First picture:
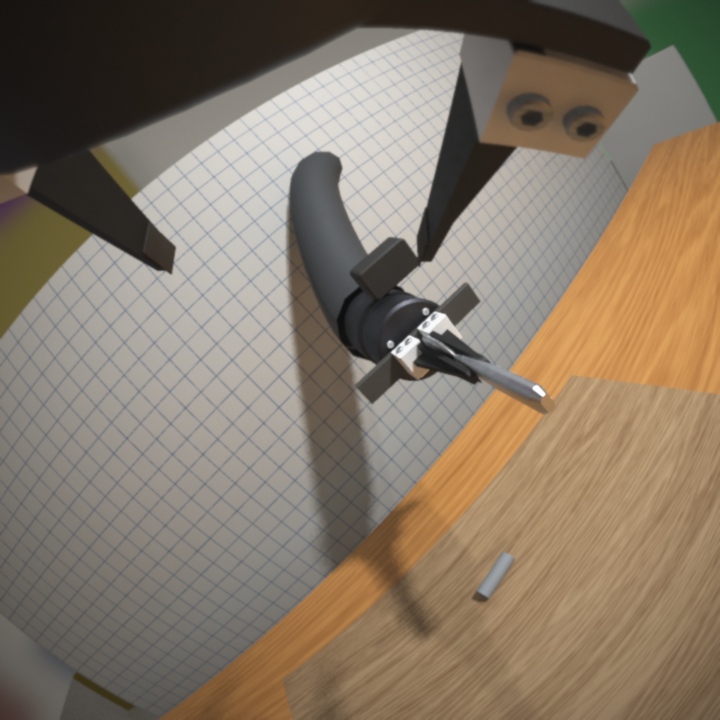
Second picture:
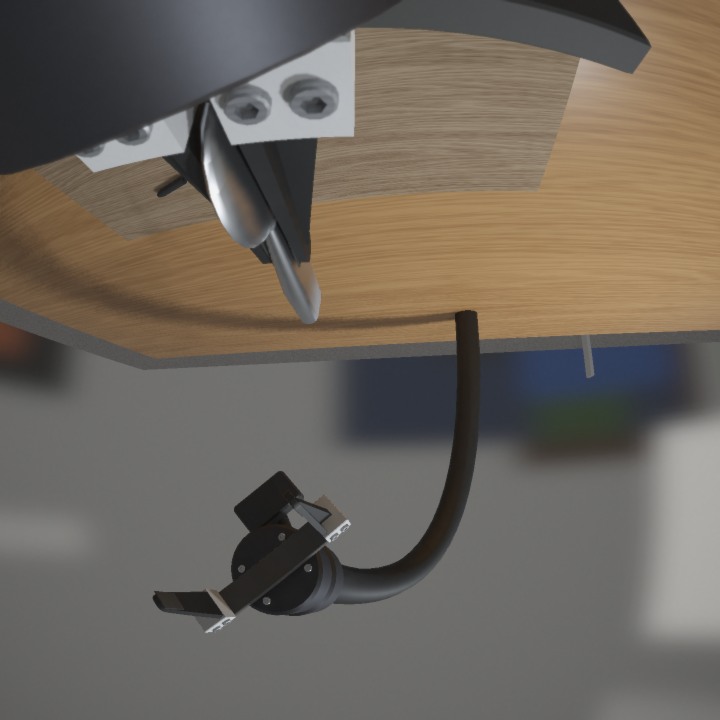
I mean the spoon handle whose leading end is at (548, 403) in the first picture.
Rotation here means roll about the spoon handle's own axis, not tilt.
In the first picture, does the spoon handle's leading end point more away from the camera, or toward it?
toward
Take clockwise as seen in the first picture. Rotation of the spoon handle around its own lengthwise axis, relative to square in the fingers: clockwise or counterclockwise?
counterclockwise
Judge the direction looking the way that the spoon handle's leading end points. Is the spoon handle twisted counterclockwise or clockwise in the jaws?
clockwise
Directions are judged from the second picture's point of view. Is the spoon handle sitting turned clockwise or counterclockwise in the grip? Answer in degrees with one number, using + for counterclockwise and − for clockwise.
-8
